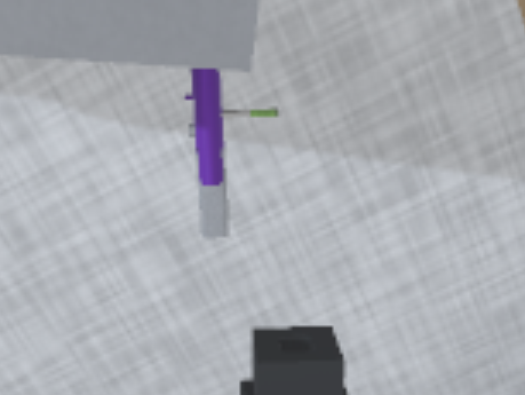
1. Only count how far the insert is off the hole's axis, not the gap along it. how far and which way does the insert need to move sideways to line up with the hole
8.2 mm right
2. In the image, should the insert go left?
No
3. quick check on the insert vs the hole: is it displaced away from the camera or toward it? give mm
away from the camera, 1.7 mm
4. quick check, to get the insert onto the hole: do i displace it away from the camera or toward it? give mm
toward the camera, 1.7 mm
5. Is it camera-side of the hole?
No.
